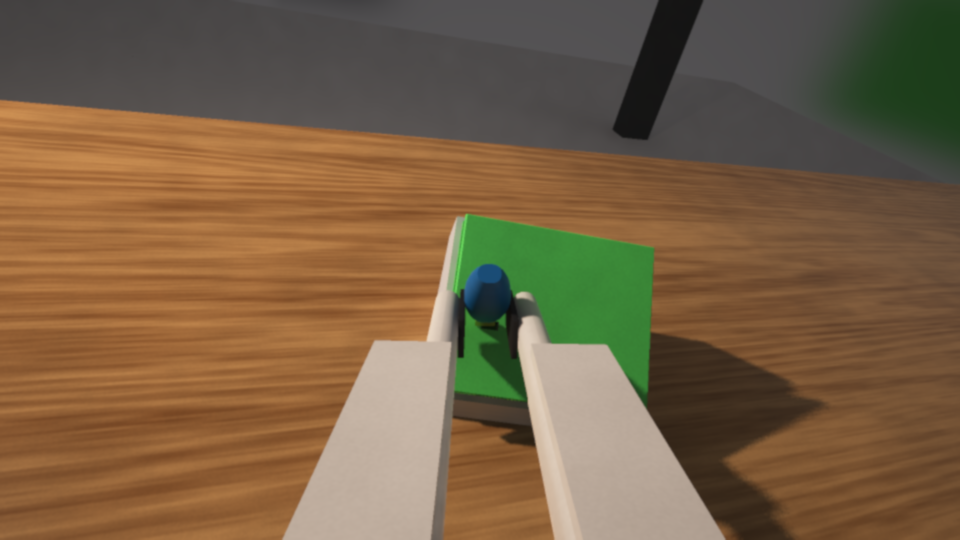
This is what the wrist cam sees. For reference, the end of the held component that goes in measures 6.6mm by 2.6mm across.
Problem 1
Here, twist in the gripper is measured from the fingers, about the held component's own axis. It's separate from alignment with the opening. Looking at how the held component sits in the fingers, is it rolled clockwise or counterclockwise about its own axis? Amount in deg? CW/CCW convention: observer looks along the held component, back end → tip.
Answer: 0°

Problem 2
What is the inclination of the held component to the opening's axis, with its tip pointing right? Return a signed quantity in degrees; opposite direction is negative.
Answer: 8

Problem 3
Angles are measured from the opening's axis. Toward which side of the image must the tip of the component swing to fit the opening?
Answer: Left

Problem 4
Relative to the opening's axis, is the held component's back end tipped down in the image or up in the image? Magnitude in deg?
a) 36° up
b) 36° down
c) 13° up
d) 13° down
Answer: c

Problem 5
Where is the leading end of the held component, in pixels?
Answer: [484, 322]

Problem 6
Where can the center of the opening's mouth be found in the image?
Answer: [488, 324]

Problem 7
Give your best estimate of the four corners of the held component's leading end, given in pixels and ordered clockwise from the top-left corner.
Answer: [475, 318], [494, 319], [494, 326], [475, 325]

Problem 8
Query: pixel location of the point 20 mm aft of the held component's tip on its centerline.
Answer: [487, 299]

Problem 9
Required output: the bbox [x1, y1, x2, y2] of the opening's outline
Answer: [477, 319, 498, 330]

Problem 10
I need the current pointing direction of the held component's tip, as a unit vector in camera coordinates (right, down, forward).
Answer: [-0.03, 0.44, 0.90]

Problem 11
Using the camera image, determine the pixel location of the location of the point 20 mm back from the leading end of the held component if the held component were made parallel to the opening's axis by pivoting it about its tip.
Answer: [496, 314]

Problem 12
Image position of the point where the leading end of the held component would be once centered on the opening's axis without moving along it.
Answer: [488, 324]

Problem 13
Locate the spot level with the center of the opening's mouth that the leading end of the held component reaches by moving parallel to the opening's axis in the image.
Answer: [484, 322]
